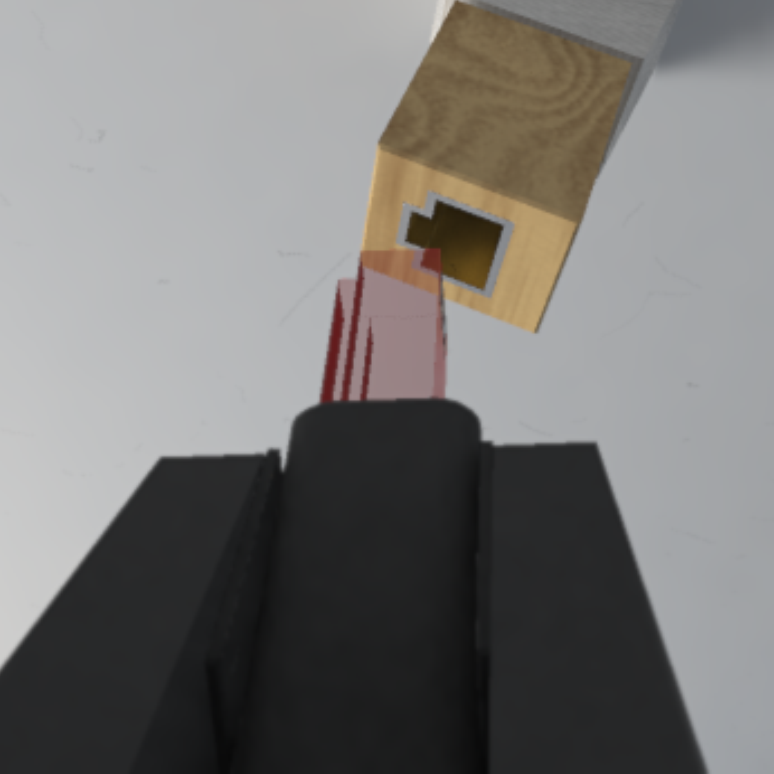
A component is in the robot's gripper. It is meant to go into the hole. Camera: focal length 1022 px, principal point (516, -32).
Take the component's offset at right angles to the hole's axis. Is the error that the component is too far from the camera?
No

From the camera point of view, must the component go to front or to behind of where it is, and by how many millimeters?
To behind, 10.5 mm

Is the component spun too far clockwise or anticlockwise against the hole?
anticlockwise

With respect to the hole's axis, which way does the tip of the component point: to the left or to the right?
Left

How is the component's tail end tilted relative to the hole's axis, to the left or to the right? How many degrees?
16 degrees right

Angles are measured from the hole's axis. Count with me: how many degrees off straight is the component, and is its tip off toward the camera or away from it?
12 degrees, away from the camera.

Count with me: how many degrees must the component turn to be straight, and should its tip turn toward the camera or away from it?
12 degrees, toward the camera.

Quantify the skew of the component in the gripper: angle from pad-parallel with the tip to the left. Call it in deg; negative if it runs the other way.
0
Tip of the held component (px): (405, 294)
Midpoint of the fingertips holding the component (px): (385, 516)
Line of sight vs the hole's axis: 57 degrees
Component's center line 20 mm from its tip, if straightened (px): (301, 528)
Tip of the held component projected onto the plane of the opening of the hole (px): (458, 177)
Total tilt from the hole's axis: 20 degrees
